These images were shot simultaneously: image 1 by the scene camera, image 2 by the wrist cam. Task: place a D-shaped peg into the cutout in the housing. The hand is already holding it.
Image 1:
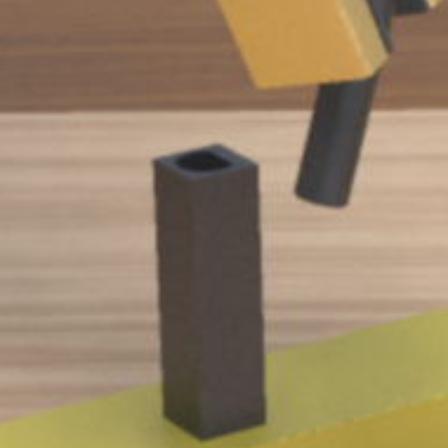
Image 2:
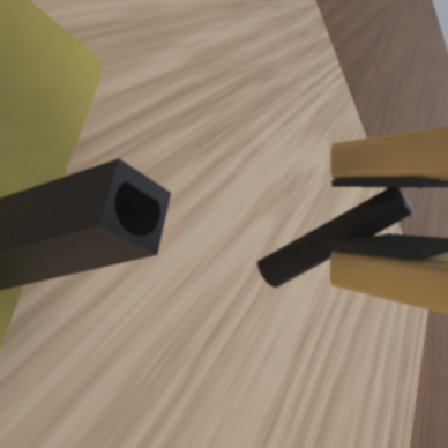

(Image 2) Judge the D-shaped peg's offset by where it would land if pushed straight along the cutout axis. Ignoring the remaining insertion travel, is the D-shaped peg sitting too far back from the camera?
Yes.
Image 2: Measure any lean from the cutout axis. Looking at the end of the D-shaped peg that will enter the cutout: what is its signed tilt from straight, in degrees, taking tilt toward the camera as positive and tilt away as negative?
8°
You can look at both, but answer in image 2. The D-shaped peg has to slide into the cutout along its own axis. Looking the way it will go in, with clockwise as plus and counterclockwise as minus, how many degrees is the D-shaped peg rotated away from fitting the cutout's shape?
-28°
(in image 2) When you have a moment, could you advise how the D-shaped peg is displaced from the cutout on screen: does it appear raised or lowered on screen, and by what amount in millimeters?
Lowered, 17.2 mm
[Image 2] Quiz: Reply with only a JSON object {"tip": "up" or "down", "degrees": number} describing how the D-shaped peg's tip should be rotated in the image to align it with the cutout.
{"tip": "up", "degrees": 16}
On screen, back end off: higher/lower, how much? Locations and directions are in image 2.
Higher, 16°
